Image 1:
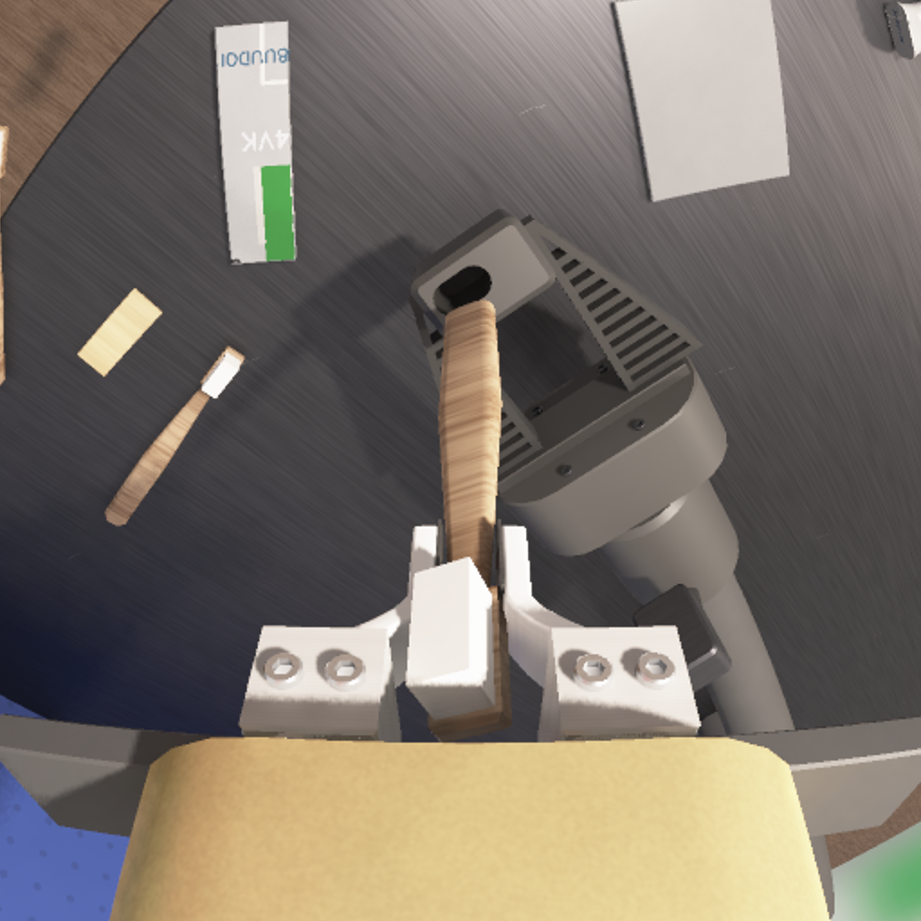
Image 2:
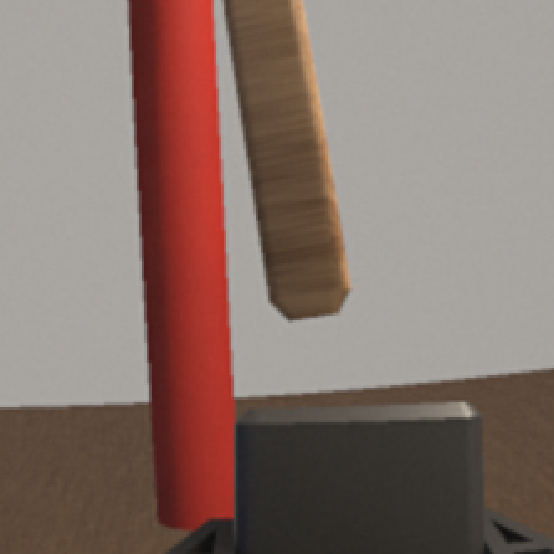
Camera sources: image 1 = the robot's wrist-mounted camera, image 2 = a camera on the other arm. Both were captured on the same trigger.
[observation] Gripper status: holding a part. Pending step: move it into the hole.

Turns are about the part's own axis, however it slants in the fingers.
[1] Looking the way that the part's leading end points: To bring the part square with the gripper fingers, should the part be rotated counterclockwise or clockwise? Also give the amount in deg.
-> clockwise, 23°
